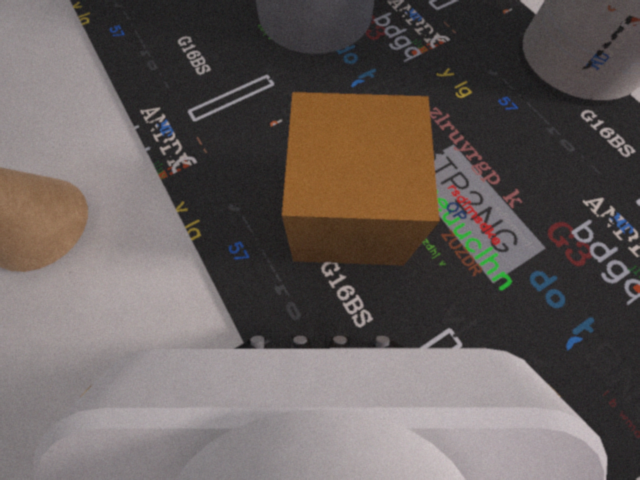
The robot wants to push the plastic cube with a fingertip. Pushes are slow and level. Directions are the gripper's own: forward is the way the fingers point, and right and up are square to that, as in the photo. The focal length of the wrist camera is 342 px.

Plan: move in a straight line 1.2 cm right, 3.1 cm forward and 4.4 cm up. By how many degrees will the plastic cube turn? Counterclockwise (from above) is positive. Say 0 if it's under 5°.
0

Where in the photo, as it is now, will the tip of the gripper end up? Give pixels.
(346, 218)

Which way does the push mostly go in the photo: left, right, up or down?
up

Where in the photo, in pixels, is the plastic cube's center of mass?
(353, 187)

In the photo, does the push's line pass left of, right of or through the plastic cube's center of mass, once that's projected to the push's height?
Through it
